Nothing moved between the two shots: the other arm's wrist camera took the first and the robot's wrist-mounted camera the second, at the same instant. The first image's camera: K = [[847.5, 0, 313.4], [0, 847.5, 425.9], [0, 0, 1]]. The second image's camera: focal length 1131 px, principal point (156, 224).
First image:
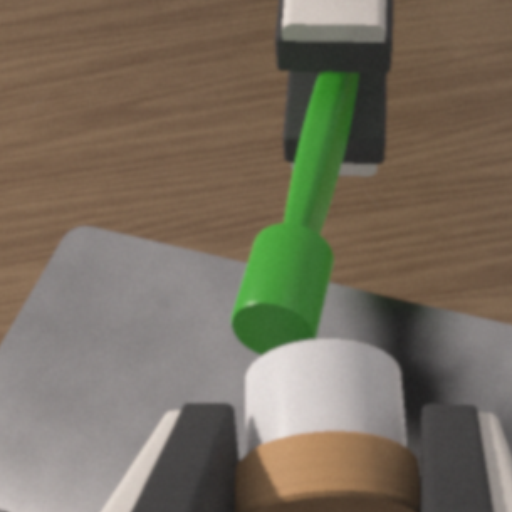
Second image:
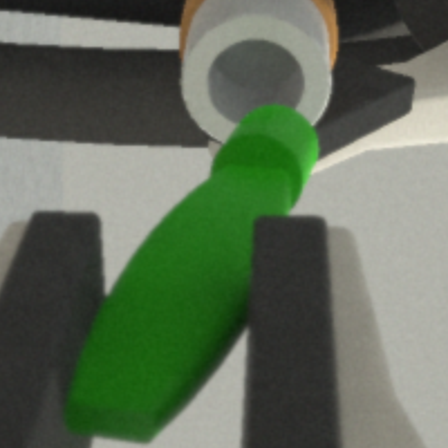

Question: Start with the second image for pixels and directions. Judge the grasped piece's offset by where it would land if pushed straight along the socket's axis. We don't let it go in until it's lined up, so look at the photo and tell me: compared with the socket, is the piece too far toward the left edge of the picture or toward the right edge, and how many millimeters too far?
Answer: Toward the right edge, 3.5 mm
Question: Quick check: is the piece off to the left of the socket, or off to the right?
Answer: It's off to the right.
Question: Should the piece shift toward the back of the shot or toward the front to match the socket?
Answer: Toward the front
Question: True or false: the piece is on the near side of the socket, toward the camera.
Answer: False
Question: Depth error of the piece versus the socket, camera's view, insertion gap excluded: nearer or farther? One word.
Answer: farther
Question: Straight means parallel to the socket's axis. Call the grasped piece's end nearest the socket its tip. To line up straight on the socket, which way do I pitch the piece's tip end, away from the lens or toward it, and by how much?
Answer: Toward the lens, 12°
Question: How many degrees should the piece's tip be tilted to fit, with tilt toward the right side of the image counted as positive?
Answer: -10°
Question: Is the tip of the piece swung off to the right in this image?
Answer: Yes.
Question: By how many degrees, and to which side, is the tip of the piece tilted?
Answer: 10° to the right
